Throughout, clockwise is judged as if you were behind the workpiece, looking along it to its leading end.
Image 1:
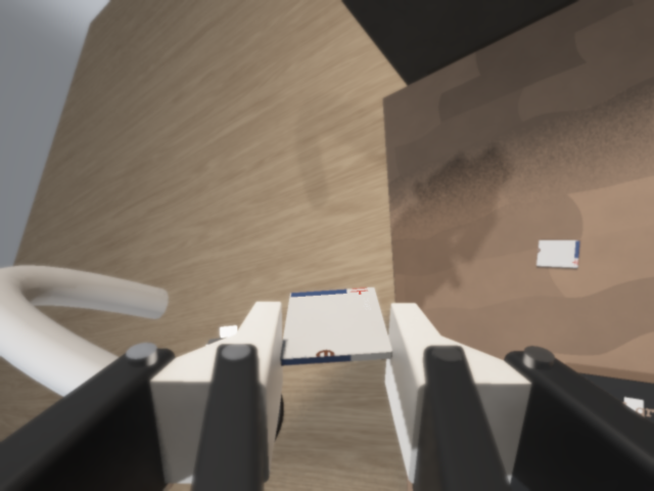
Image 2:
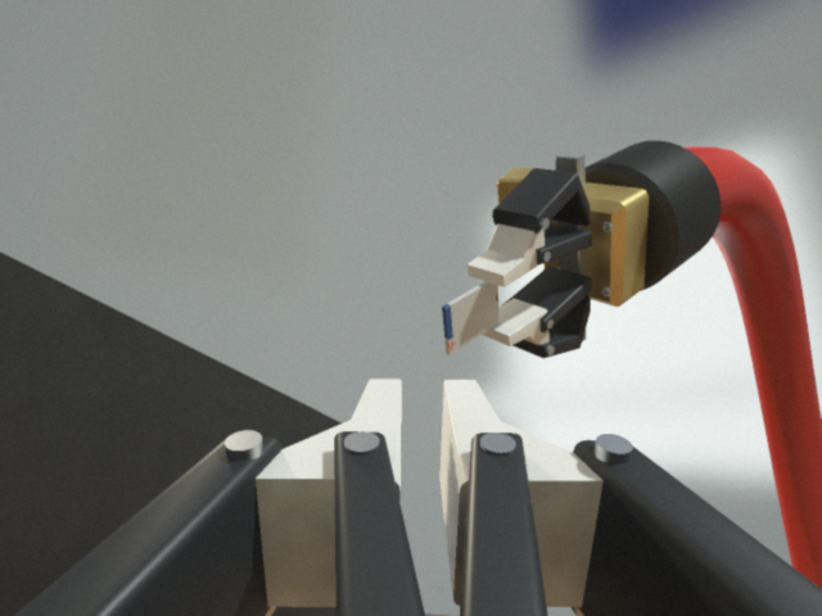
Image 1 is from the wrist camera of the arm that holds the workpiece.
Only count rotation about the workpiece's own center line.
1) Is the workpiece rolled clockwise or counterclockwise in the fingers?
counterclockwise
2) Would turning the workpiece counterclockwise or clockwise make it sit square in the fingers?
clockwise
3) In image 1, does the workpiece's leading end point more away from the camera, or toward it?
away
